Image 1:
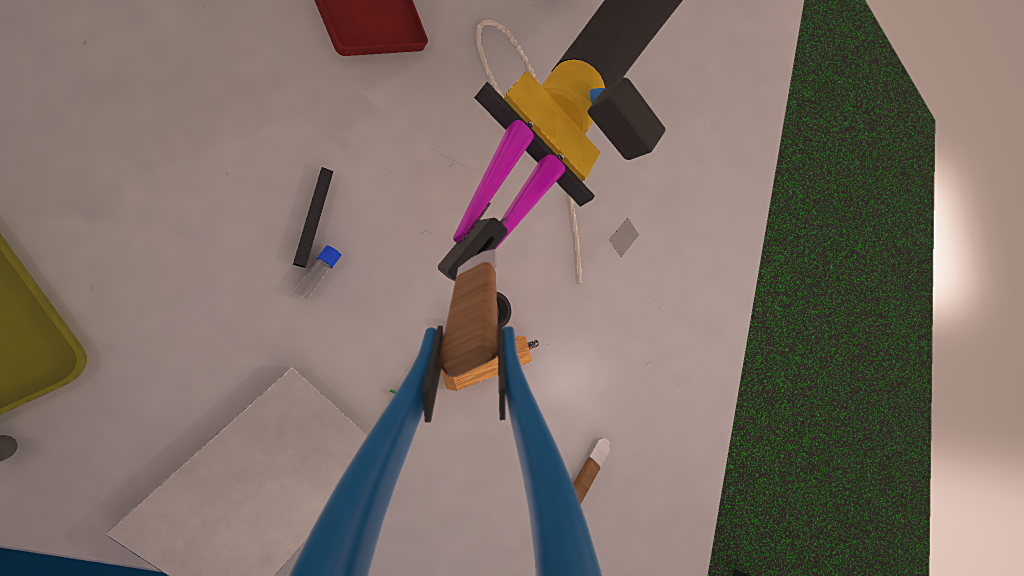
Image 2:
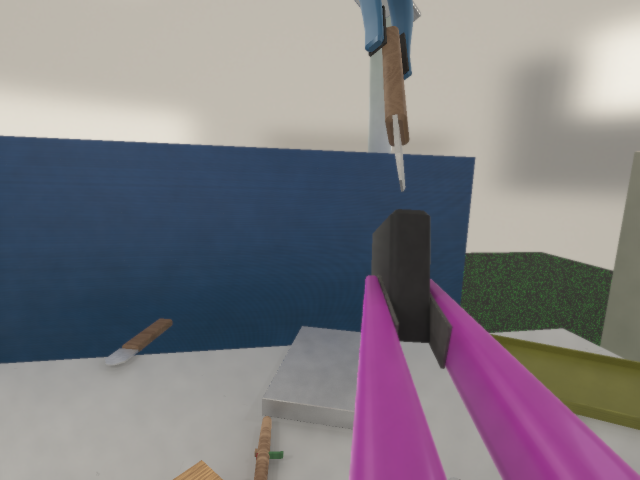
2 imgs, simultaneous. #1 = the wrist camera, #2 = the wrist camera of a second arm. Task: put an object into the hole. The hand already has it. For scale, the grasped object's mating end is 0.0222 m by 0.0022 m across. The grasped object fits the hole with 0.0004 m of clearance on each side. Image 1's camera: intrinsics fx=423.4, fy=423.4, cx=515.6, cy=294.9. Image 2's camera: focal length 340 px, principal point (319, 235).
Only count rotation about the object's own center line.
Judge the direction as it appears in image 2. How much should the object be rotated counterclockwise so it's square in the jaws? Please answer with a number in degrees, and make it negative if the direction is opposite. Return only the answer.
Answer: 28
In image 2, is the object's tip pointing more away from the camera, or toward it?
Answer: Toward
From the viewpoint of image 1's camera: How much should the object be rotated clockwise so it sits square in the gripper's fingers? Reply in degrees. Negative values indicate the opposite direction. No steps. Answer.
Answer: 28
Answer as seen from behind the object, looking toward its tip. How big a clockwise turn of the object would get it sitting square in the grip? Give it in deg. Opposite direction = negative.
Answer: 28
